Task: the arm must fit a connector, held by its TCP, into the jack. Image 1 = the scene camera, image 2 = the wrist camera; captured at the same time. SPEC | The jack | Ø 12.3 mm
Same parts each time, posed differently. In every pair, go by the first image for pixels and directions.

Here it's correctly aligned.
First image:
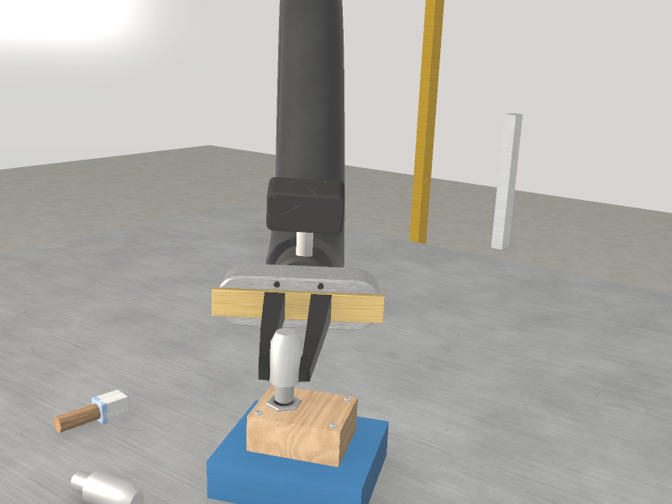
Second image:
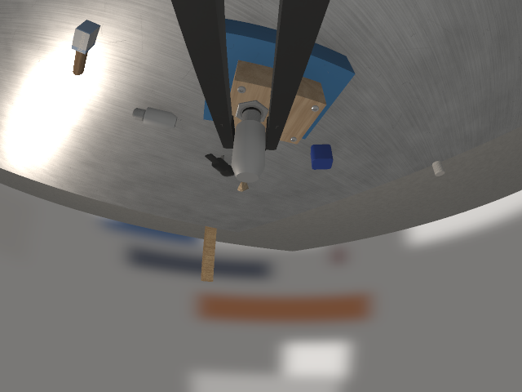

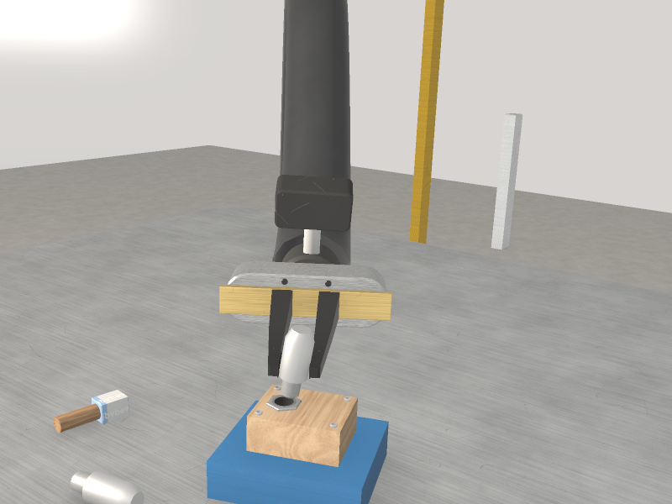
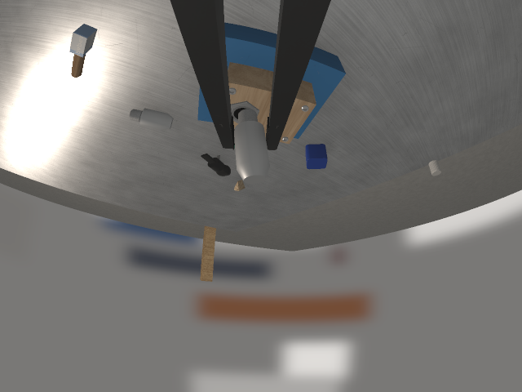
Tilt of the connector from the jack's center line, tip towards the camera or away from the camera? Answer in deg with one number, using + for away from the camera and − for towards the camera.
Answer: 4

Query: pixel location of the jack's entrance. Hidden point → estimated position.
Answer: (284, 401)

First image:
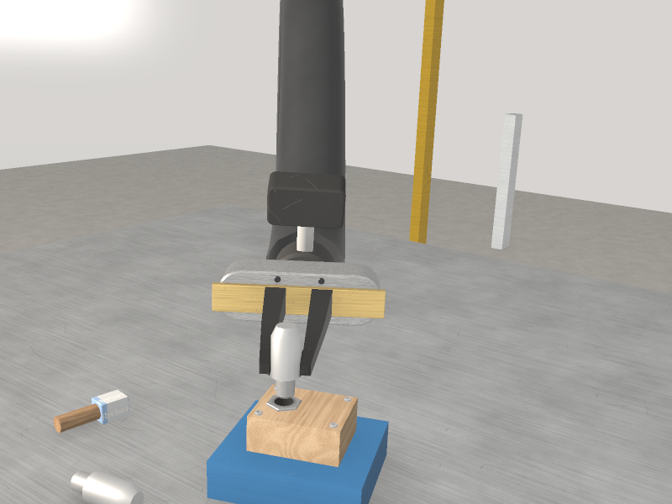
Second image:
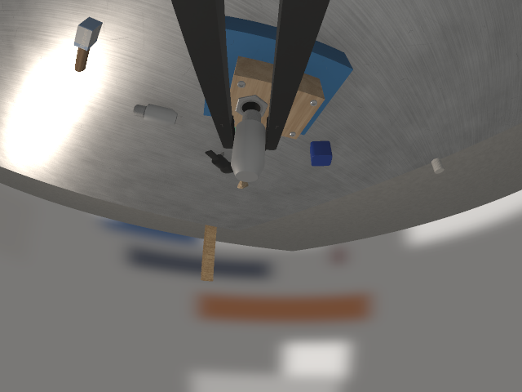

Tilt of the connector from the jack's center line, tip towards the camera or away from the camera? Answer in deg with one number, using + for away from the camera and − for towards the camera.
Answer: -2

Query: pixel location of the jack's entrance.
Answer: (284, 401)

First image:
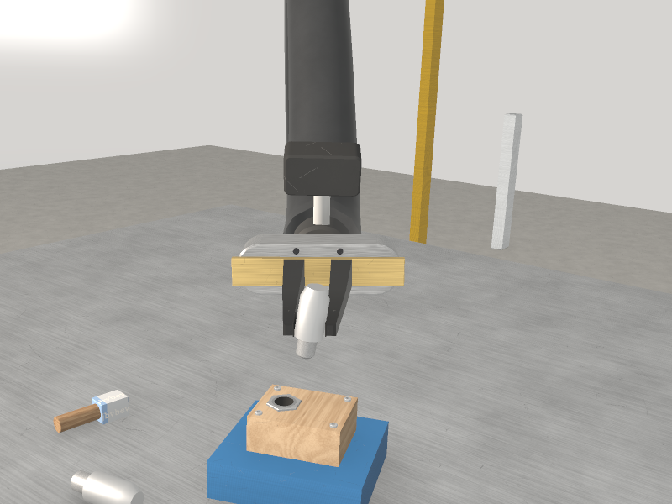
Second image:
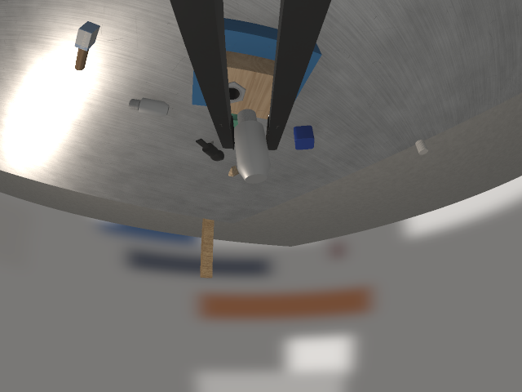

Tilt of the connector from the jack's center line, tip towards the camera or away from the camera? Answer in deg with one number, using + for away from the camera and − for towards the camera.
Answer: 3

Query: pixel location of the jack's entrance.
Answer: (284, 401)

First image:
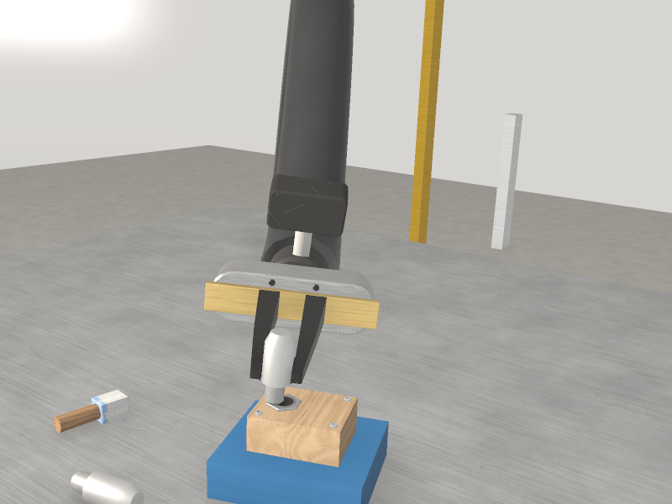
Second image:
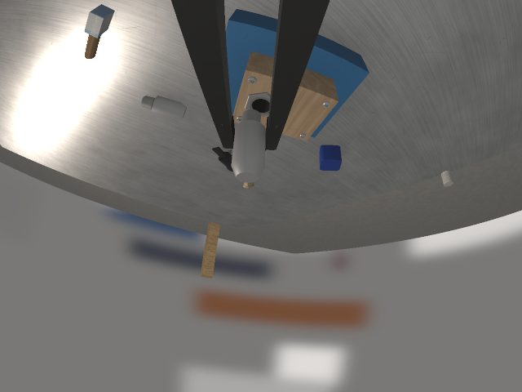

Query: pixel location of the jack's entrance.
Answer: (284, 401)

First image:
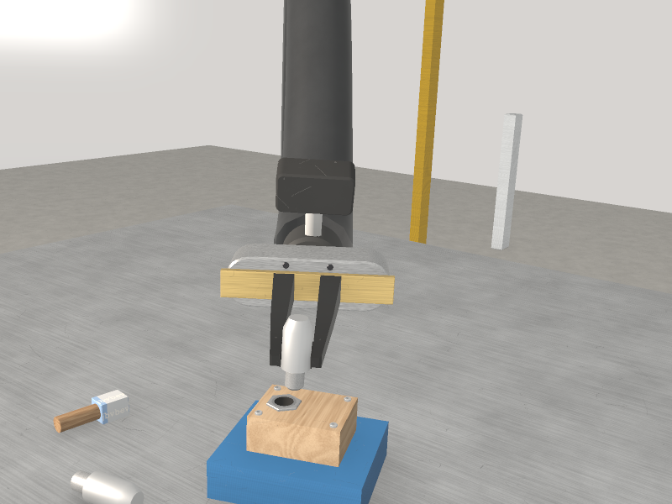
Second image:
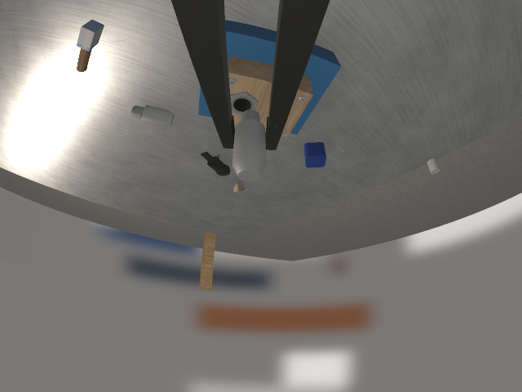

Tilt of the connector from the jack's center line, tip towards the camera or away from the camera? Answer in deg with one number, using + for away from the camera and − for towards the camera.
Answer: 0

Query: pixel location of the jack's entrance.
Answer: (284, 401)
